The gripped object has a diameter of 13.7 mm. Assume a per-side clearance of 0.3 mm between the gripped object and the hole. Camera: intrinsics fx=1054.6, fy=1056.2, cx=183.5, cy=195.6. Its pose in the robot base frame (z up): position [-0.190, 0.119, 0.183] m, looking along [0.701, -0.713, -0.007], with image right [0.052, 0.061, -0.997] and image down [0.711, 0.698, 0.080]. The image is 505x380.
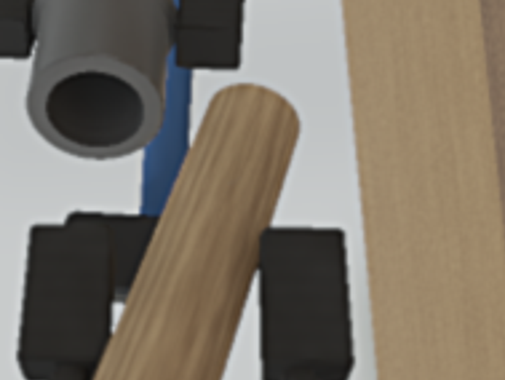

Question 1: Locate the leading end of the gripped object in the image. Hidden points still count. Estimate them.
(253, 120)
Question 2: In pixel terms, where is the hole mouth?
(95, 110)
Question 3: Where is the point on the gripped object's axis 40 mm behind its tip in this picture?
(171, 344)
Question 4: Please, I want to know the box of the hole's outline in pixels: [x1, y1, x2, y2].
[45, 71, 144, 147]
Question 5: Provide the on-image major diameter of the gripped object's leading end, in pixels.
96 px
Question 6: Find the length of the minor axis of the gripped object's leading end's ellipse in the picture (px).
70 px
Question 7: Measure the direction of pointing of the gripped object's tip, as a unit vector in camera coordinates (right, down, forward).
[0.28, -0.70, 0.66]
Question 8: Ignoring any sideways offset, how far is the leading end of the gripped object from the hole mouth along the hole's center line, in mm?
2.0 mm
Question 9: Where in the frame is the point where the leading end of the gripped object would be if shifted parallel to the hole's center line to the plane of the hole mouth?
(252, 111)
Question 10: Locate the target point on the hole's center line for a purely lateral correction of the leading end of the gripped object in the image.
(94, 119)
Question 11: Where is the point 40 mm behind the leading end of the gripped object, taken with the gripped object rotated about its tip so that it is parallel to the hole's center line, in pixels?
(265, 349)
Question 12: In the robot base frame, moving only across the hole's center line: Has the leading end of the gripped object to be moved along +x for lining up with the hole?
no
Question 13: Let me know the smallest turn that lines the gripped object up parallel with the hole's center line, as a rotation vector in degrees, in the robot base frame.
[-16, 0, 1]
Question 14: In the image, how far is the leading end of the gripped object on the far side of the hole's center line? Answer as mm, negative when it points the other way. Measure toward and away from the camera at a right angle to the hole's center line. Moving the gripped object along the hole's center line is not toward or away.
-0.7
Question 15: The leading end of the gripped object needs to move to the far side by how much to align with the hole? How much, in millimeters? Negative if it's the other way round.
0.7
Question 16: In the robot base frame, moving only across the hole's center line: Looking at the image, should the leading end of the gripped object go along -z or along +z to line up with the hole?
+z
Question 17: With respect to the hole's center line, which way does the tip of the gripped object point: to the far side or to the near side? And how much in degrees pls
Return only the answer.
near side, 2 deg
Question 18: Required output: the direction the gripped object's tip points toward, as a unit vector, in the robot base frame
[-0.02, -0.94, -0.34]
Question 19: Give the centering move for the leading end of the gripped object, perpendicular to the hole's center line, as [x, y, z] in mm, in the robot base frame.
[-1.1, -1.7, 22.4]
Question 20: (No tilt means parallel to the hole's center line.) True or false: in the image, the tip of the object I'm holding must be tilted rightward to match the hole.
False
